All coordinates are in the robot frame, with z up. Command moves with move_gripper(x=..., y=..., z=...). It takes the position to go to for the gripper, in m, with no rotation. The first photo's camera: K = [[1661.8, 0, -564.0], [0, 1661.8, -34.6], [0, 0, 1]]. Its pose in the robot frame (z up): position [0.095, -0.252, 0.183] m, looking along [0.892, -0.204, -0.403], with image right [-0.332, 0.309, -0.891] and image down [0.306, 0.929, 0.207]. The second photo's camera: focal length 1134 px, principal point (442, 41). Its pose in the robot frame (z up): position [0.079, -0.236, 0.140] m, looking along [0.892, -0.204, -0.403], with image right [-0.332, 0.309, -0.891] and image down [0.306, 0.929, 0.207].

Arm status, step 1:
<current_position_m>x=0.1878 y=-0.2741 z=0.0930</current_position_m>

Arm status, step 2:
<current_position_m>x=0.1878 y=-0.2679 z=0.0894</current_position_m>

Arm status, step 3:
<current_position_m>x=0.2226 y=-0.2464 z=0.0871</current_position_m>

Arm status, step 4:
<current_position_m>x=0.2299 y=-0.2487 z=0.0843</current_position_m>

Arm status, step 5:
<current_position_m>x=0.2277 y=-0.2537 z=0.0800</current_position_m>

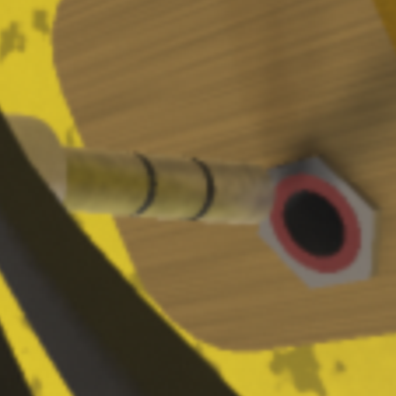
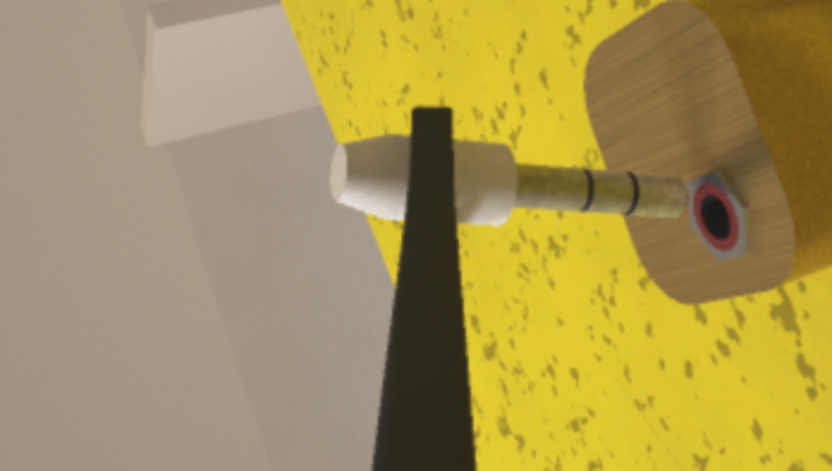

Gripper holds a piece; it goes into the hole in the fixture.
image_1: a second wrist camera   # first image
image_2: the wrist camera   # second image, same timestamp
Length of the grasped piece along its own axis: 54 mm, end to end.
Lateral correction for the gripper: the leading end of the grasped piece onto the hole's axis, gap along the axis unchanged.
move_gripper(x=0.2252, y=-0.2492, z=0.0800)
